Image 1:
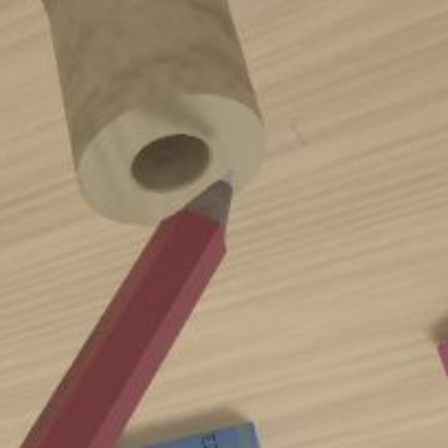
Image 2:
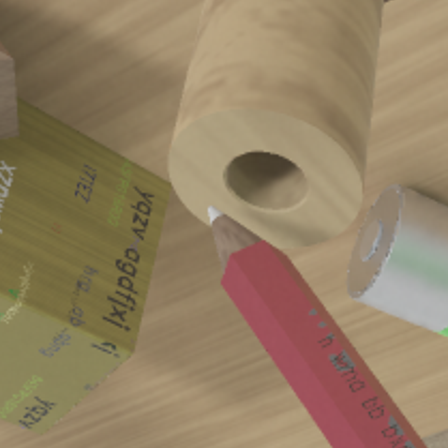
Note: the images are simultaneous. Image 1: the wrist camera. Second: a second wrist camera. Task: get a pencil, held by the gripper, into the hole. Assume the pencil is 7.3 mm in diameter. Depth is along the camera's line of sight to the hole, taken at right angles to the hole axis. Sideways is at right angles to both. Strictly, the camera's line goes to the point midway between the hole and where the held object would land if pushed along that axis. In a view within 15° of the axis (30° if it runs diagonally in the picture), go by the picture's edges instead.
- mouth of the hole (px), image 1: (170, 164)
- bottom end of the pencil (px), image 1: (231, 173)
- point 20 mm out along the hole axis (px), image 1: (205, 313)
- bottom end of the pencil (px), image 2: (211, 208)
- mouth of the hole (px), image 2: (267, 183)
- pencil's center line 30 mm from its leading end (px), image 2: (347, 401)
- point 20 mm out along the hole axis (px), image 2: (241, 333)
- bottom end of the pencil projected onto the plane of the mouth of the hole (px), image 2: (214, 191)
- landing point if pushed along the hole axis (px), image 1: (227, 156)
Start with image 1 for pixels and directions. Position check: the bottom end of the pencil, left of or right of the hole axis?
right
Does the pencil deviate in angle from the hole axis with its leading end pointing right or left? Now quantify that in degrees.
right, 30°
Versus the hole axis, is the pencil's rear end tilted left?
yes
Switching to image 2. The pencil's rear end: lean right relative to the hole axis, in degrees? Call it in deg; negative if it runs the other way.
+31
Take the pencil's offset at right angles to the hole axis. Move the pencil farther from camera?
No
